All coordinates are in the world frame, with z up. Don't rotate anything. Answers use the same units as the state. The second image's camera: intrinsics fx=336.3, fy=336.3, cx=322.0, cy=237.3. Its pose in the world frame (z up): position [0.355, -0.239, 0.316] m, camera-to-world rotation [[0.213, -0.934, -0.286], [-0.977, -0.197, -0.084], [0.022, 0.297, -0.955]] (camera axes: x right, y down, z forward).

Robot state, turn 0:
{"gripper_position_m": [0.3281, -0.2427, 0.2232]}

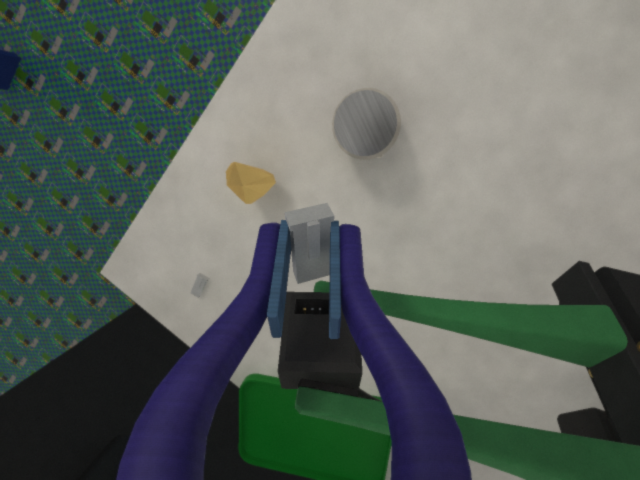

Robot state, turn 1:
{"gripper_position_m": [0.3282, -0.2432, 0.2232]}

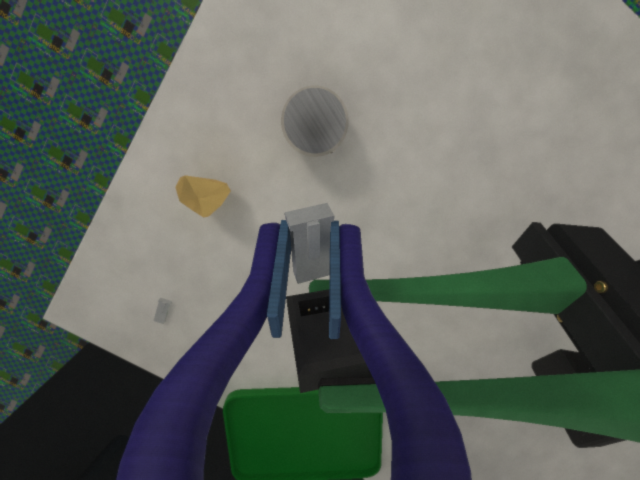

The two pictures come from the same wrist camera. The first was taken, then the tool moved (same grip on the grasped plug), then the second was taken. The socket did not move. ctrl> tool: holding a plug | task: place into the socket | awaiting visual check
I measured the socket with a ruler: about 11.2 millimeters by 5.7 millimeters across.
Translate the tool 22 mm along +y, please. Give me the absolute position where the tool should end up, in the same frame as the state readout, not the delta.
[0.3282, -0.2212, 0.2232]
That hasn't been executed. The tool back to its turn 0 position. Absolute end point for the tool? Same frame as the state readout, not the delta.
[0.3281, -0.2427, 0.2232]
